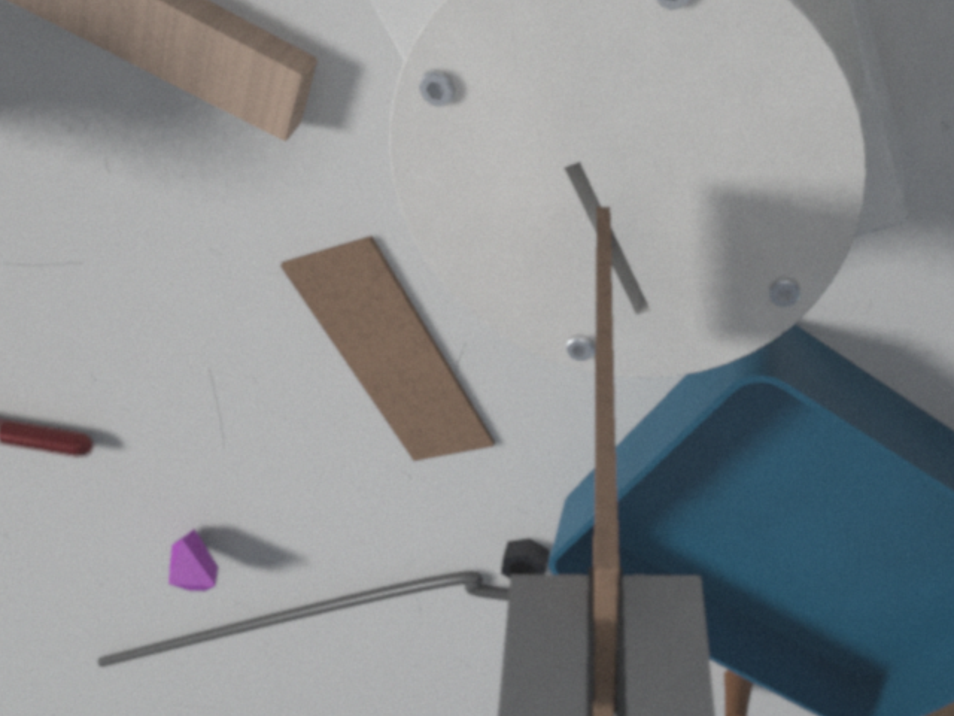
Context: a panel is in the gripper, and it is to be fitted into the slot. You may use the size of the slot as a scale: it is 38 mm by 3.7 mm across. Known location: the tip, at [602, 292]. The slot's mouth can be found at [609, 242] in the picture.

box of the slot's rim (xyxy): [563, 161, 651, 315]
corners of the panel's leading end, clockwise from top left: [596, 206], [610, 206], [607, 367], [595, 367]
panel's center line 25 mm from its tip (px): [602, 361]
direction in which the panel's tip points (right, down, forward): [0.01, -0.67, 0.74]
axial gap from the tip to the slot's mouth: 15.7 mm
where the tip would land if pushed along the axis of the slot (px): [613, 249]
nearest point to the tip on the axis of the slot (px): [598, 284]
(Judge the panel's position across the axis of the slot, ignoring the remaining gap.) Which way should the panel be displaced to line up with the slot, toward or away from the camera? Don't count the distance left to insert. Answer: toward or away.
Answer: toward
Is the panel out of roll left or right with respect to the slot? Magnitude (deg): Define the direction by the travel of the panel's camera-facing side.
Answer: 25 deg right
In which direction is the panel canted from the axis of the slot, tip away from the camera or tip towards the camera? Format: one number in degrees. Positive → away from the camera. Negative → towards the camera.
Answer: +7
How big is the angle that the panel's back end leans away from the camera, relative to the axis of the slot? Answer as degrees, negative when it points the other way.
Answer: -7
